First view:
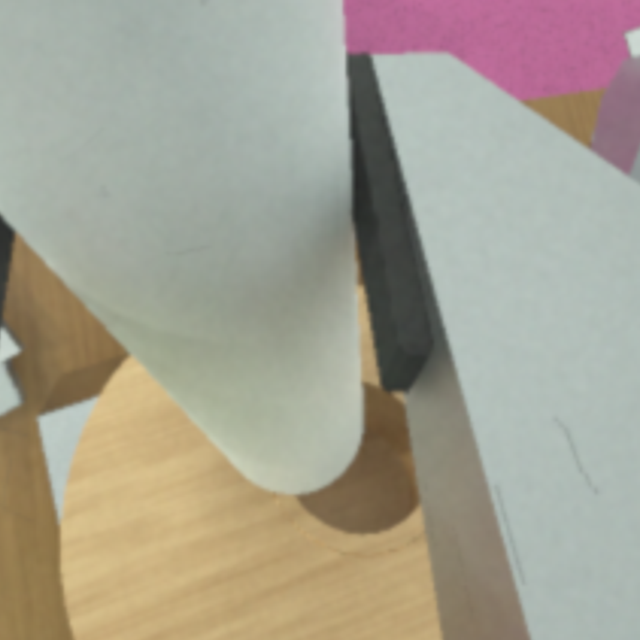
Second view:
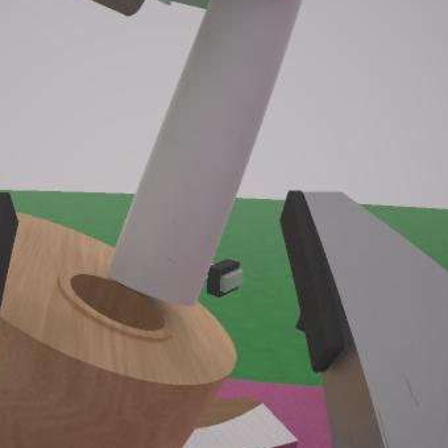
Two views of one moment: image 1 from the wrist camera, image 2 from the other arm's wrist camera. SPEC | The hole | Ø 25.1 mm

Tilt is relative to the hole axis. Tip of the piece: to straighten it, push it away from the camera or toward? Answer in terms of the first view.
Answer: Toward
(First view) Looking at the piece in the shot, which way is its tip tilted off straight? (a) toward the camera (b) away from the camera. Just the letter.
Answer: b
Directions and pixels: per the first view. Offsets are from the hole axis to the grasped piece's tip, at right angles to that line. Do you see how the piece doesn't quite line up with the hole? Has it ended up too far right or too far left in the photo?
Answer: It's ended up too far left.
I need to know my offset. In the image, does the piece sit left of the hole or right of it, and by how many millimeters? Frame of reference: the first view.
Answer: Left of it, 12.0 mm
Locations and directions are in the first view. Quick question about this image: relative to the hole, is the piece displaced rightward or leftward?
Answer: It's displaced leftward.
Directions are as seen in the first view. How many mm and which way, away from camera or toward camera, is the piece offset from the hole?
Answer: 1.5 mm away from the camera.
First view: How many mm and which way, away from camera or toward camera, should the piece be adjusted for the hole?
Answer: 1.5 mm toward the camera.
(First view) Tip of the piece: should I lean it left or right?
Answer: Left.
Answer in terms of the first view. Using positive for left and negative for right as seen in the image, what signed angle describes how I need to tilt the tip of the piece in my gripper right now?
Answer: 5°
